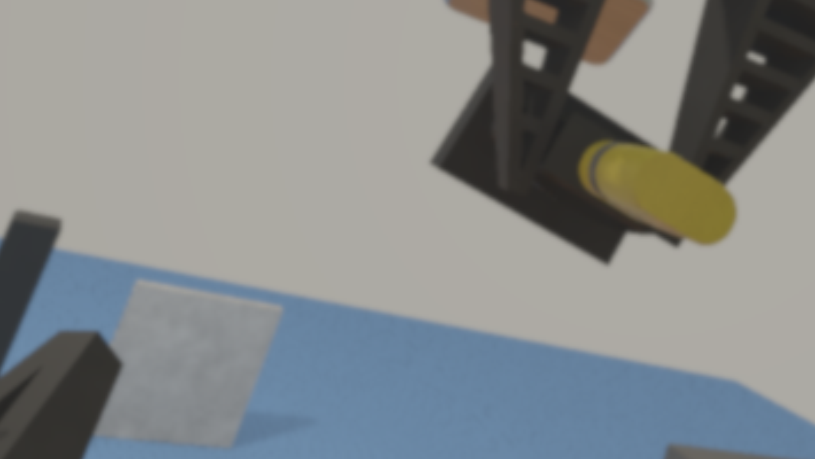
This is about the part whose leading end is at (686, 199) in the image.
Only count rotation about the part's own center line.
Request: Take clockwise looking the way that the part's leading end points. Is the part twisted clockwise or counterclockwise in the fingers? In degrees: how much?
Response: counterclockwise, 12°

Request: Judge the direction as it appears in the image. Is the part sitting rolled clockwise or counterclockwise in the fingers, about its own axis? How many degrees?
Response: clockwise, 12°

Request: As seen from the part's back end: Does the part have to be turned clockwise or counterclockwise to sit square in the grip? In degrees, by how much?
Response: clockwise, 12°
